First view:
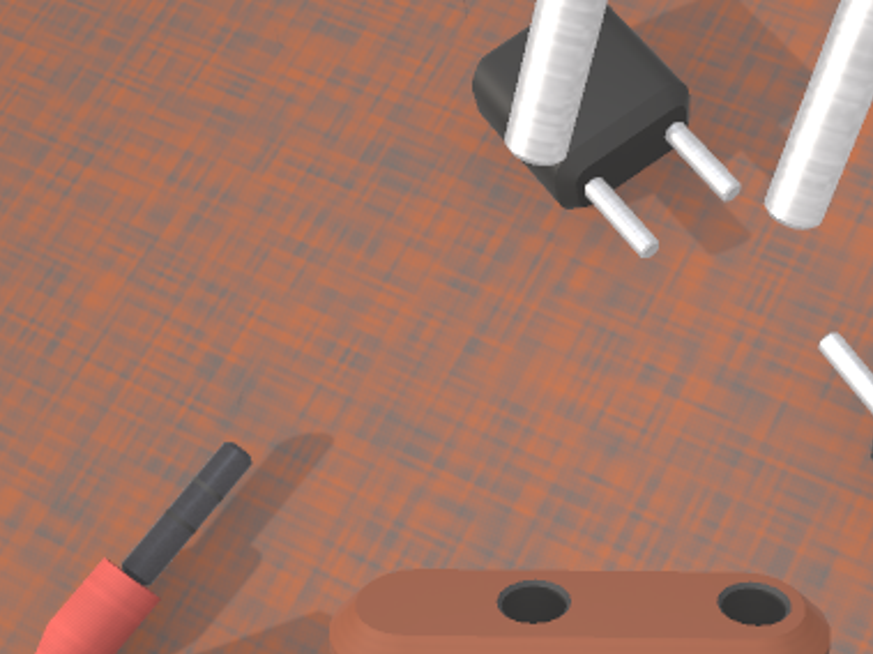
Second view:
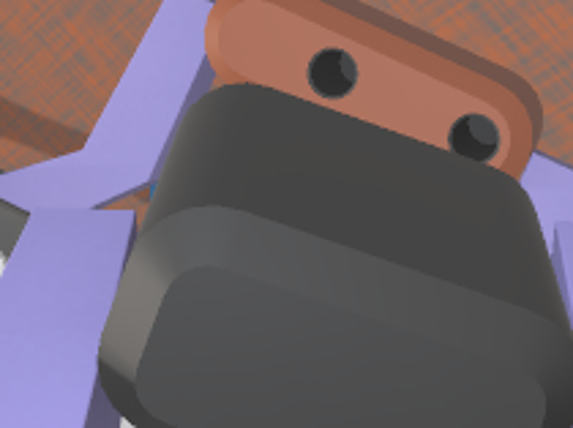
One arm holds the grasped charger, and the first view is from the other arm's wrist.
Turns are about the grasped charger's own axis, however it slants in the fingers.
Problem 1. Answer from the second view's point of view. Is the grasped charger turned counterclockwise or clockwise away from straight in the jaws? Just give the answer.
Clockwise

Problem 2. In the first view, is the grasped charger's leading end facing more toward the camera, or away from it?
Away

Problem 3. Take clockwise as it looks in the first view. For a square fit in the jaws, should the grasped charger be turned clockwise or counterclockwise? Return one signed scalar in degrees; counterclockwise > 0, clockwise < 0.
19
